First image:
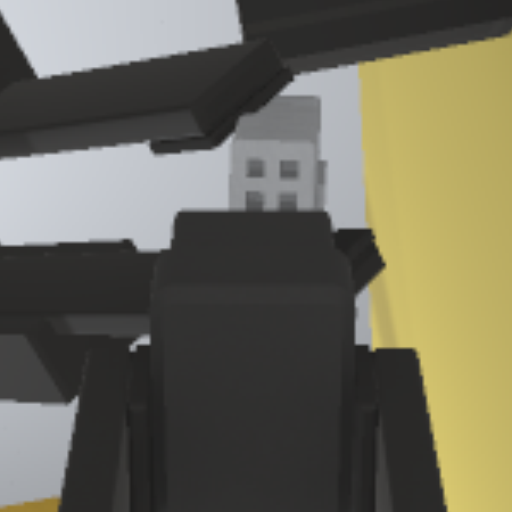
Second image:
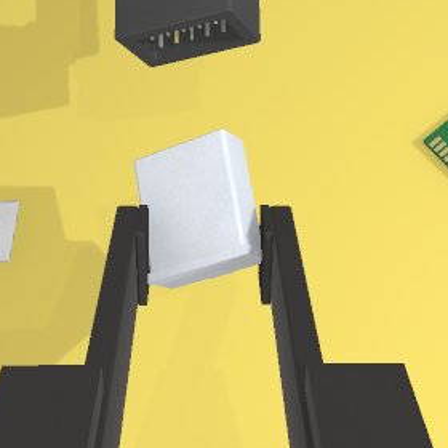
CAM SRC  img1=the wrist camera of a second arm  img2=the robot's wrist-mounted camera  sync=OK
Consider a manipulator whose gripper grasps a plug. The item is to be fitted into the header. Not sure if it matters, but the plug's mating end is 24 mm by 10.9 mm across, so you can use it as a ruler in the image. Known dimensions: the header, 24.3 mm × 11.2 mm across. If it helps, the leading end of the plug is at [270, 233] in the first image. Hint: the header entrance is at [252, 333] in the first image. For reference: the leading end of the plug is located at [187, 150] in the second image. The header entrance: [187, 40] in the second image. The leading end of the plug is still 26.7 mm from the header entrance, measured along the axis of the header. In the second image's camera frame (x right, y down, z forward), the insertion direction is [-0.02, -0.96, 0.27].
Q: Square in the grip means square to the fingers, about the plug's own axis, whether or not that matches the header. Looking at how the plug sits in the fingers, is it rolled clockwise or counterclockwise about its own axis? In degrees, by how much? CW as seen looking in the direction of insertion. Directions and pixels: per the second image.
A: counterclockwise, 28°

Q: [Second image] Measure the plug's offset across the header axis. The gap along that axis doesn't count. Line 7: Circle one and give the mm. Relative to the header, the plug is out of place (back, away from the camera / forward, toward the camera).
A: Back, away from the camera, 2.6 mm

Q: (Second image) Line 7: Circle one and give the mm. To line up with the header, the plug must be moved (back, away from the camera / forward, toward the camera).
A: Forward, toward the camera, 2.6 mm

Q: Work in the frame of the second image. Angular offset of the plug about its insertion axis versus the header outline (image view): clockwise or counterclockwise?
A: counterclockwise

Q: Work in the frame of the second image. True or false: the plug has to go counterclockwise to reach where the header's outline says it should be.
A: False.

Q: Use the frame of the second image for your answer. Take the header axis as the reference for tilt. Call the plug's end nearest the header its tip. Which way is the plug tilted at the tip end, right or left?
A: Left

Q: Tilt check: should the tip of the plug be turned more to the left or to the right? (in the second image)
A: right
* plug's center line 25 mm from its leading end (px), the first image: [276, 189]
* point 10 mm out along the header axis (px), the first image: [252, 296]
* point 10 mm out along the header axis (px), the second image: [188, 79]
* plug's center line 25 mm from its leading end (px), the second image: [205, 253]
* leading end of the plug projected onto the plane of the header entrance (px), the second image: [187, 46]
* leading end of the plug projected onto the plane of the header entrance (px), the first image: [272, 322]
